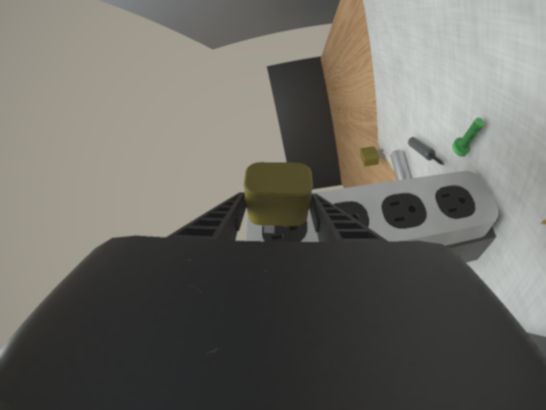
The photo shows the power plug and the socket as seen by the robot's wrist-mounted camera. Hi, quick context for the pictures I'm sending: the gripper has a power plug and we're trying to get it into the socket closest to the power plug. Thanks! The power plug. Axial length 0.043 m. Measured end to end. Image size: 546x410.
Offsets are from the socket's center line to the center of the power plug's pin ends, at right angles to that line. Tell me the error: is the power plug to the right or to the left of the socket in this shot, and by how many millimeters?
To the left, 3.3 millimeters
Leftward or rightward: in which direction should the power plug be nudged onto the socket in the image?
Rightward
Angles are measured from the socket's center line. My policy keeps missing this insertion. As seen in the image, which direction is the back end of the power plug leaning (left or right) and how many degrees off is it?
Right, 13 degrees
